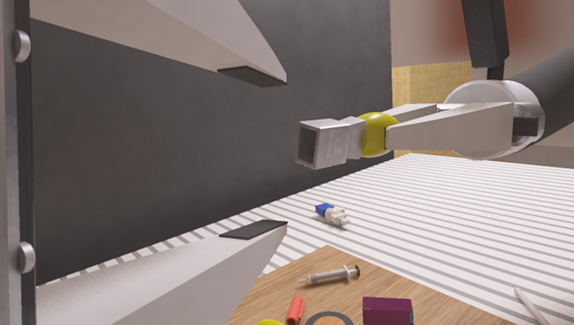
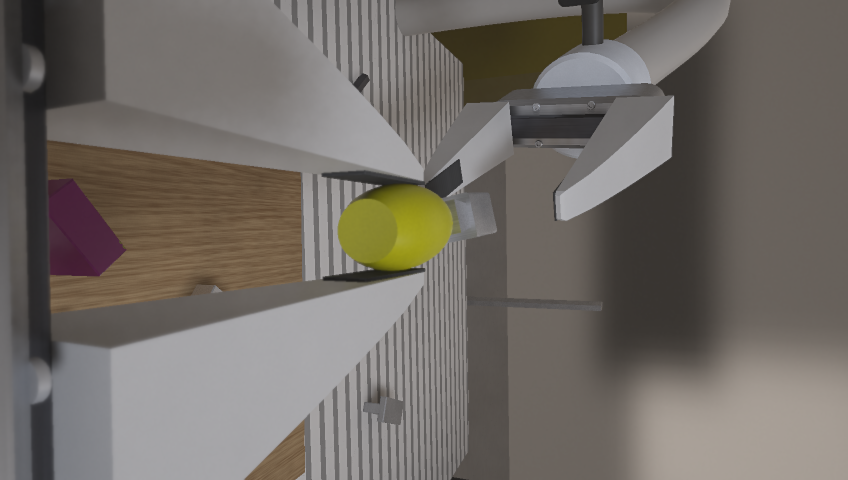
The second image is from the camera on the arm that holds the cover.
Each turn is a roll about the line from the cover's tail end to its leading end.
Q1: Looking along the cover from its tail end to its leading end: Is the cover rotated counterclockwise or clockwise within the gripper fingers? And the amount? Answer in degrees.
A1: 11° counterclockwise

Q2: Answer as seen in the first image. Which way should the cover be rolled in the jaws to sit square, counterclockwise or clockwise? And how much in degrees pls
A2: 11° counterclockwise

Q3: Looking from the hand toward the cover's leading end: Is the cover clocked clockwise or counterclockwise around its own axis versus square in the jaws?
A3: counterclockwise
